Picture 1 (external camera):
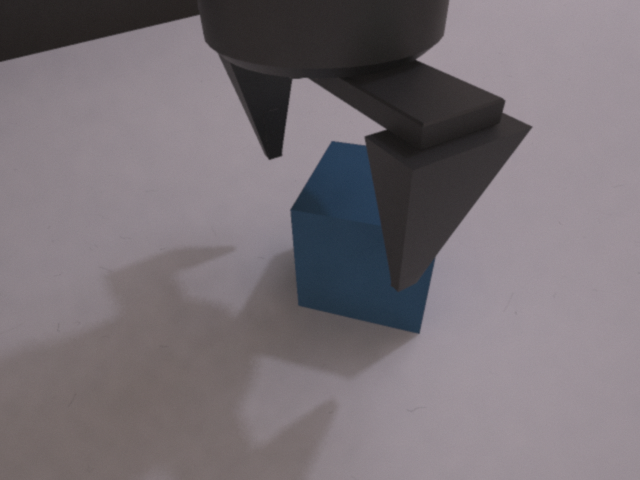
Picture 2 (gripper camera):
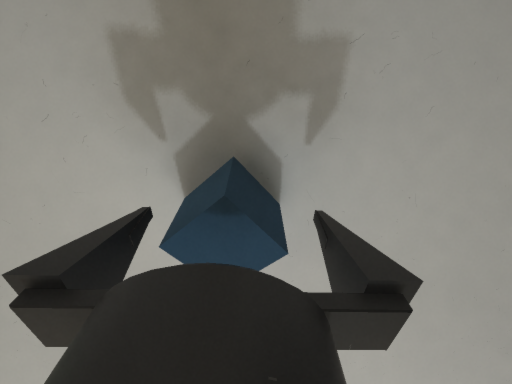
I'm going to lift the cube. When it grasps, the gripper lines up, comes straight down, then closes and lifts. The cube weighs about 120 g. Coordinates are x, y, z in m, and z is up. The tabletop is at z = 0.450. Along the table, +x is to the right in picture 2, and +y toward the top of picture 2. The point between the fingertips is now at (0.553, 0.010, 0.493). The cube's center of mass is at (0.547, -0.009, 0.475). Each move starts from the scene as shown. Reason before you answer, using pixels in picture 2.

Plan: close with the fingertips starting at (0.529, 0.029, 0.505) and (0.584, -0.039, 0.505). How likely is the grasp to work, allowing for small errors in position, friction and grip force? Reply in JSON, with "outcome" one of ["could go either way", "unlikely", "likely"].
Open fingertips: (176, 194) and (287, 290)
Their height above the table: 0.055 m
Way in: clear.
Between the pads: nothing. They close 0.004 m short of it.
Answer: {"outcome": "unlikely"}

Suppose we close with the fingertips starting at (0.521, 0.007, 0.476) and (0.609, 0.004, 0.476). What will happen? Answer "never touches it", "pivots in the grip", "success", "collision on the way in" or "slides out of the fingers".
Open fingertips: (185, 201) and (326, 204)
Their height above the table: 0.026 m
Way in: a finger hits the cube at (172, 236).
Answer: collision on the way in

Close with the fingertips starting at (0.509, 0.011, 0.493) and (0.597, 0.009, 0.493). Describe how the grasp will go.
Open fingertips: (152, 211) and (313, 214)
Their height above the table: 0.043 m
Way in: clear.
The fingers overlap it by 0.008 m from their tips.
They meet a corner or a slope.
That's too steep for friction to hold.
Answer: It slips out as the fingers close.
